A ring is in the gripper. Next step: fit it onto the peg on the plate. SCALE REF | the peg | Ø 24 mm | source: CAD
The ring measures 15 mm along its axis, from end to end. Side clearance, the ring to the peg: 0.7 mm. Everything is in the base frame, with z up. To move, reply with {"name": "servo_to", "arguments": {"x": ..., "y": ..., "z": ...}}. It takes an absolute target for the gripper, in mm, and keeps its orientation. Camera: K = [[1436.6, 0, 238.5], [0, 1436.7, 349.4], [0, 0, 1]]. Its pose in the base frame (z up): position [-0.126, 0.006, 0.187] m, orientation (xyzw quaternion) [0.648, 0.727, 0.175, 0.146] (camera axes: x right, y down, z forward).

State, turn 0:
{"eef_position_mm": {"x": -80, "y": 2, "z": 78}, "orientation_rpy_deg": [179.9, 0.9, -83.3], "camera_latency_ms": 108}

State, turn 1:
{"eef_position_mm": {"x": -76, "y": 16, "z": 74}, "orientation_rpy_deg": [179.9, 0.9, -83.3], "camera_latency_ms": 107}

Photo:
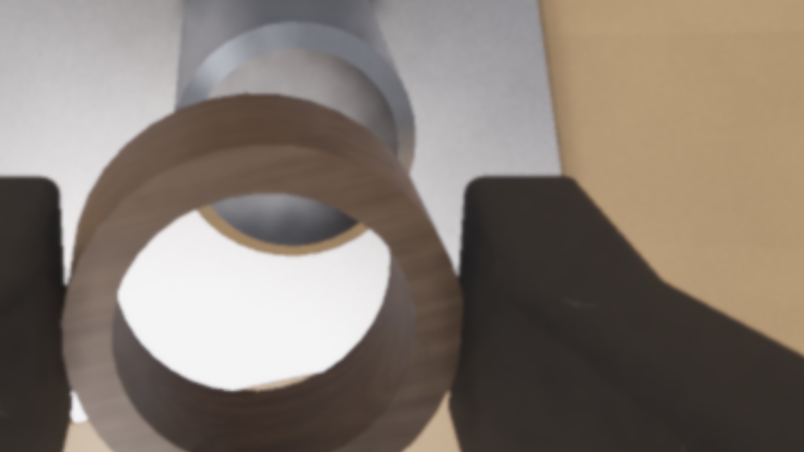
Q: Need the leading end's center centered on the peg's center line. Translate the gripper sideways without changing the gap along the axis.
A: {"name": "servo_to", "arguments": {"x": -85, "y": 19, "z": 74}}
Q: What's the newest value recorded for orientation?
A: [179.9, 0.9, -83.3]
